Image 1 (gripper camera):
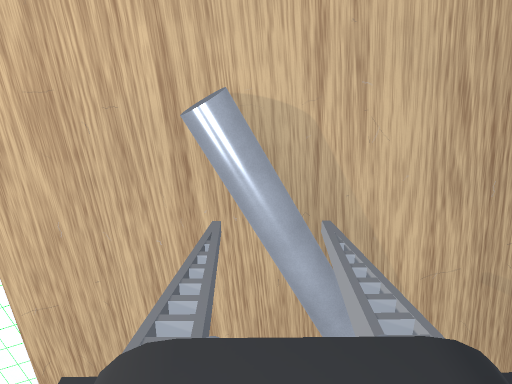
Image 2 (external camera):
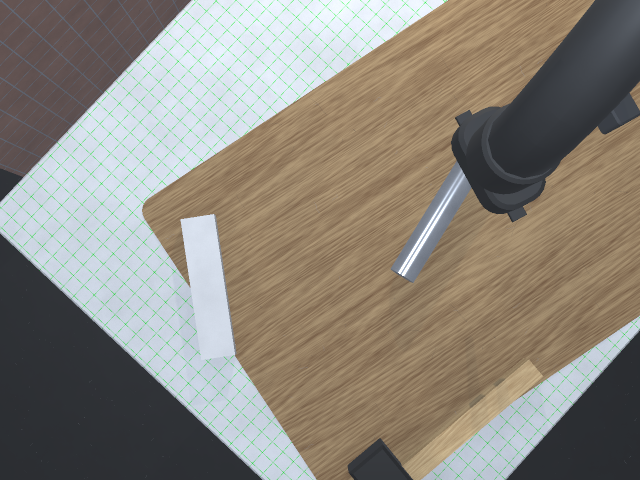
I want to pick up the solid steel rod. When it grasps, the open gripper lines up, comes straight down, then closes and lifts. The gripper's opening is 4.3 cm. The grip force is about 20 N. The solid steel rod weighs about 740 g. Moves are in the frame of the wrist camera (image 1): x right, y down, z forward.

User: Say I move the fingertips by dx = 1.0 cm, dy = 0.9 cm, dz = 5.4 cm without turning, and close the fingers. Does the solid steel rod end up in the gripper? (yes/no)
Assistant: no

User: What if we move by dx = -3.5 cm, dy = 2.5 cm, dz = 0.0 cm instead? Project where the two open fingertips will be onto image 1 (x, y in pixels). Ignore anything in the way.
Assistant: (139, 285) and (240, 285)

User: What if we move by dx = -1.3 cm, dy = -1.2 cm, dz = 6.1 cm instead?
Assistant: (207, 197) and (282, 197)
